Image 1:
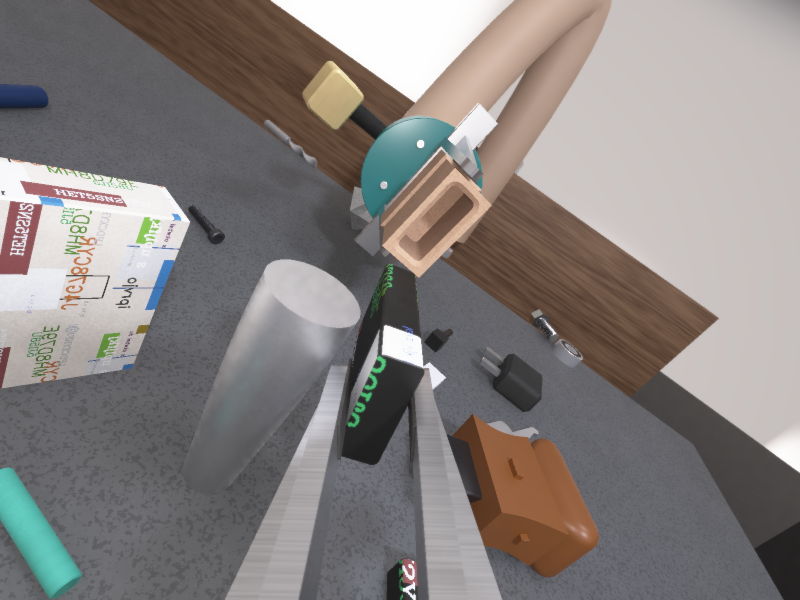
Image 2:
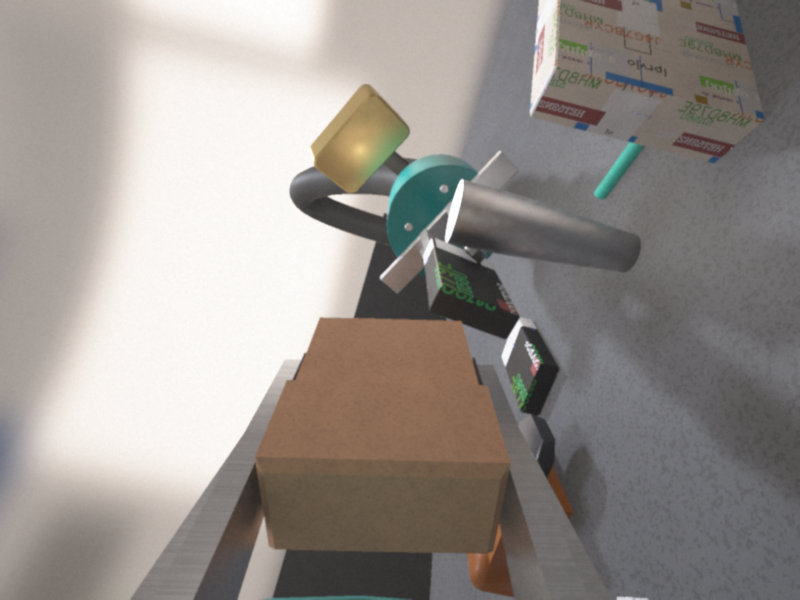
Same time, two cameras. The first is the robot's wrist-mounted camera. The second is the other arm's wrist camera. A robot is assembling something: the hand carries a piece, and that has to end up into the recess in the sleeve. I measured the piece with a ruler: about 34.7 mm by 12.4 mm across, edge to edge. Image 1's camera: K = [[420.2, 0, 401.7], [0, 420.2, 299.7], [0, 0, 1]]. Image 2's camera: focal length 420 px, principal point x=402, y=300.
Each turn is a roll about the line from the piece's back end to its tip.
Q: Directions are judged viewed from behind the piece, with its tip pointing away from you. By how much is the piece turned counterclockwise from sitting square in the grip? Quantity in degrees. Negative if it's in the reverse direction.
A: -20
